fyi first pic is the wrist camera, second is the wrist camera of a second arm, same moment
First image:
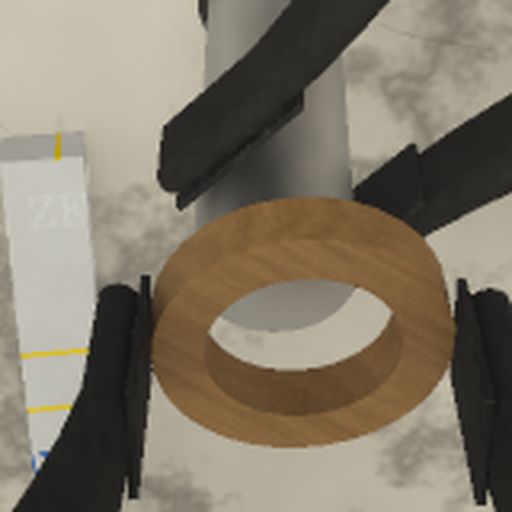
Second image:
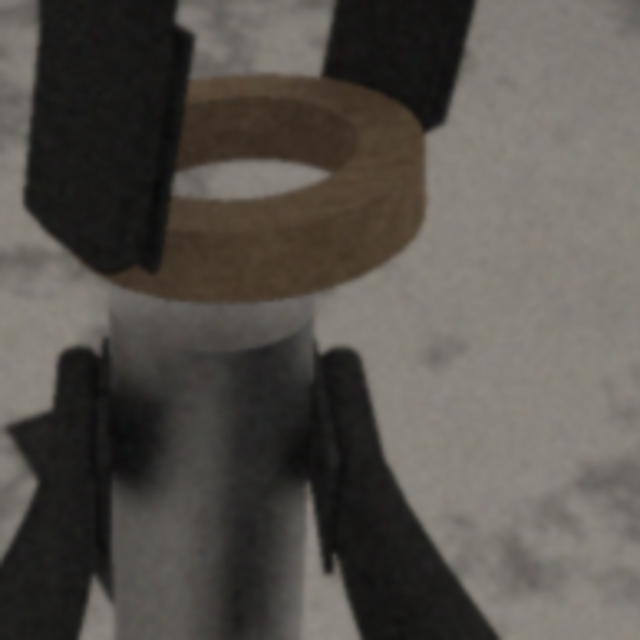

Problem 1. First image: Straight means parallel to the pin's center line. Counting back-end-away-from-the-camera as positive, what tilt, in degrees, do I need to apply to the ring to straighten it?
-3 degrees

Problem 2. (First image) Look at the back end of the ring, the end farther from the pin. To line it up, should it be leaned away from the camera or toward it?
Toward it

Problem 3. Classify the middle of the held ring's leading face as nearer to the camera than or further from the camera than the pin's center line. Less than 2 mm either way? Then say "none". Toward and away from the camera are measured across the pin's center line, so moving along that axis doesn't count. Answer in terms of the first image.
Nearer

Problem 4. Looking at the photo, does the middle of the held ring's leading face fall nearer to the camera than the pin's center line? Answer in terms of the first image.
Yes

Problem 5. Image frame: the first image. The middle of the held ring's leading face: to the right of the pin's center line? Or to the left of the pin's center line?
Right

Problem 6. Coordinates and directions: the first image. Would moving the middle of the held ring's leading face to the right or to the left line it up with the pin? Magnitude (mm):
Left, 2.6 mm

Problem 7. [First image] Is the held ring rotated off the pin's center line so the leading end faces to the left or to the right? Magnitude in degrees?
Left, 4°

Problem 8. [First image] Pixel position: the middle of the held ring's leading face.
(298, 304)

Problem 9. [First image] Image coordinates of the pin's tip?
(274, 271)

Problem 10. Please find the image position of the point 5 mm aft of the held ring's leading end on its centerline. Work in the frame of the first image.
(302, 339)

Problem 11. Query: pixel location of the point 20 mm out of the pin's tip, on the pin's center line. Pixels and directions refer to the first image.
(275, 398)

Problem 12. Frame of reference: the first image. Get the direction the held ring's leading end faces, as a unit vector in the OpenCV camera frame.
[-0.04, -0.62, 0.79]

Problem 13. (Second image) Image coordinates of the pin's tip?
(211, 296)

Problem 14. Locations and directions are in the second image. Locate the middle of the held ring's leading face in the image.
(241, 212)

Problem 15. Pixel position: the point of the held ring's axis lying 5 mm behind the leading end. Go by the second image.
(237, 160)

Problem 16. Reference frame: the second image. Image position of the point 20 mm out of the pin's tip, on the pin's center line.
(214, 100)

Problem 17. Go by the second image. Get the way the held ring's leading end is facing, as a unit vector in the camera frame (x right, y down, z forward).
[0.11, 0.92, 0.38]

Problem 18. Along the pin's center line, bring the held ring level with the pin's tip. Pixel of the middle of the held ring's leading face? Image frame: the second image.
(239, 329)

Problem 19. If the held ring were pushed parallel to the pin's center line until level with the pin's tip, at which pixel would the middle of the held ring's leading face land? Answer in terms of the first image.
(296, 233)
